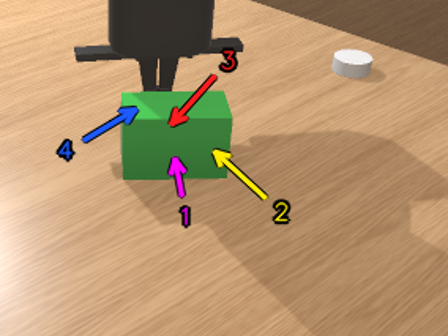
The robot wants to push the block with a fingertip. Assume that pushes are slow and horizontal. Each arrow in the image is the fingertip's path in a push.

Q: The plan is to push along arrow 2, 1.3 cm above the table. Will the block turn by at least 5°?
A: Yes.
